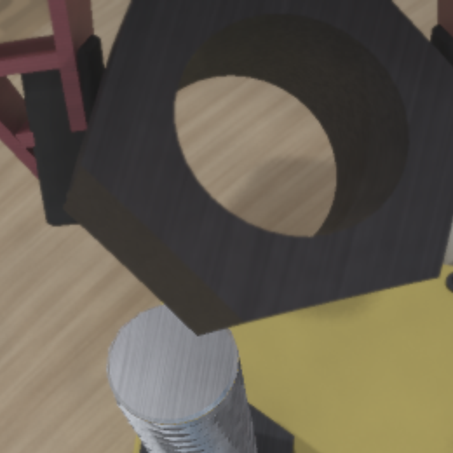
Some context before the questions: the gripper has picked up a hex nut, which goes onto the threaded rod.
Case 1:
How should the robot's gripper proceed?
Swing the hex nut's top 14.8° left and 23.7° away from the camera, pivoting on its leading end. Shift the hex nut 13 mm left and 2 mm toward the camera. Then guide it straight on.
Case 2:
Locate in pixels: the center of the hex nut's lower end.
[240, 167]
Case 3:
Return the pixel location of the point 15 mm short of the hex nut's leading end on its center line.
[289, 127]
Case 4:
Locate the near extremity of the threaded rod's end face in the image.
[184, 417]
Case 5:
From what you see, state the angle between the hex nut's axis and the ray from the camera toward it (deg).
21.7°
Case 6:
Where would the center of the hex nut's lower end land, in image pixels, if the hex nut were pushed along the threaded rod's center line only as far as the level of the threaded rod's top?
[260, 328]
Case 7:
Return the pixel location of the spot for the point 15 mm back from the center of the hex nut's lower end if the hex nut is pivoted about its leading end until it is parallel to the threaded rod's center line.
[229, 76]
